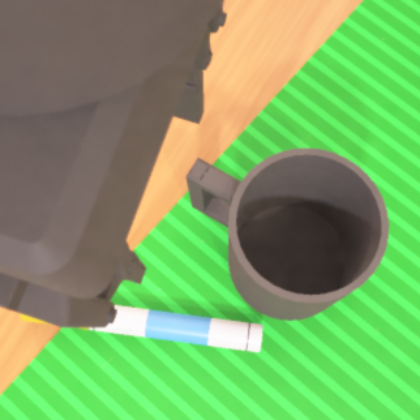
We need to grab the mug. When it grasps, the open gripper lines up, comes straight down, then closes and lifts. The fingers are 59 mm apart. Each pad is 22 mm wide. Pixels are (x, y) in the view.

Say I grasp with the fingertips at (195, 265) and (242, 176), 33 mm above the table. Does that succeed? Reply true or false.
true
